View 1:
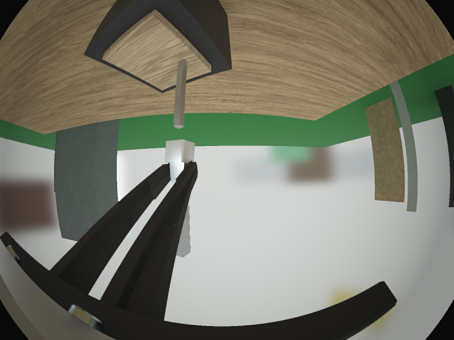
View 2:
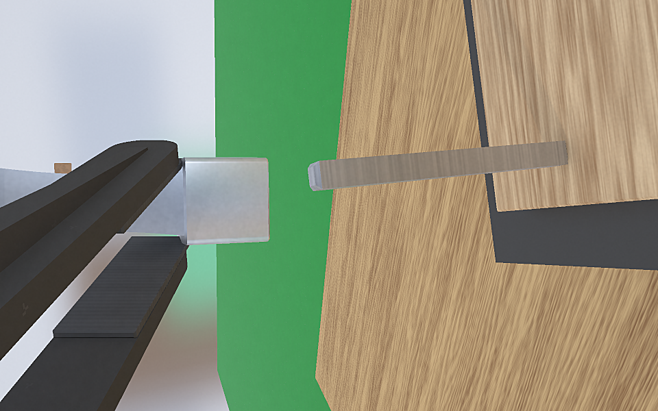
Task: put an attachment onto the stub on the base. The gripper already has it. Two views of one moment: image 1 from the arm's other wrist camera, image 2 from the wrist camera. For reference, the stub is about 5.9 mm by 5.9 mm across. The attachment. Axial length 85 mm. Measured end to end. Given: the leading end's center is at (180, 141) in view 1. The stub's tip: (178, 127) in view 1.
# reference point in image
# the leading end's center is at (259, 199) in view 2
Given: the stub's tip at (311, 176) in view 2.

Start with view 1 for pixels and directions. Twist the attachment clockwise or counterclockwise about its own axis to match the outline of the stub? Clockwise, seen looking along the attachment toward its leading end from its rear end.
Counterclockwise
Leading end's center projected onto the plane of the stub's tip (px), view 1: (180, 125)
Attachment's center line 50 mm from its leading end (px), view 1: (178, 210)
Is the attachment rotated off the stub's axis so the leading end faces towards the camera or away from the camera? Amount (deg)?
Towards, 3°
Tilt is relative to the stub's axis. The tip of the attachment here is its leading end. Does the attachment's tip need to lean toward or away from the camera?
It needs to lean away from the camera.
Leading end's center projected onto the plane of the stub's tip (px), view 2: (317, 193)
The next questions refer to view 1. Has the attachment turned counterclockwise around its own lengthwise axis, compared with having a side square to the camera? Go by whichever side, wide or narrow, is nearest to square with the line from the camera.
Yes
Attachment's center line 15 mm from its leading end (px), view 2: (182, 201)
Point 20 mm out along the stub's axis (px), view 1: (178, 153)
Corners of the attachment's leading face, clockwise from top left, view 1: (165, 140), (183, 139), (195, 143), (178, 144)
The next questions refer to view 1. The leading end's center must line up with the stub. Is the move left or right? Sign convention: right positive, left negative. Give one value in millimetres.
-1.5
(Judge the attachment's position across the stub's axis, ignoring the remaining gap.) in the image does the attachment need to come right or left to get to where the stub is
left
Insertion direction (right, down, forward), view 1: [-0.04, -1.00, 0.05]
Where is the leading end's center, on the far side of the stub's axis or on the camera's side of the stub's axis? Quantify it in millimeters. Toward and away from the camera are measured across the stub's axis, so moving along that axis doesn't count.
Camera's side, 4.2 mm
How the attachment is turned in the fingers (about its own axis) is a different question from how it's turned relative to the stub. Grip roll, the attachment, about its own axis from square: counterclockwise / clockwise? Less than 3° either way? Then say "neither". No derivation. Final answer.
Counterclockwise
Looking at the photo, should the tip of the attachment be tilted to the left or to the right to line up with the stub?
To the left.
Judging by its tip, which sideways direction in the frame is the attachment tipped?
Right
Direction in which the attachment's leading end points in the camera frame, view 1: [0.03, -1.00, 0.02]
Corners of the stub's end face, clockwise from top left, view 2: (307, 168), (313, 166), (315, 184), (309, 186)
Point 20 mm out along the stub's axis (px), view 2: (217, 185)
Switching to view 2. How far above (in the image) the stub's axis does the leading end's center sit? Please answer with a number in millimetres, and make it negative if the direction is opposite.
-3.6
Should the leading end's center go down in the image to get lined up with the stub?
No
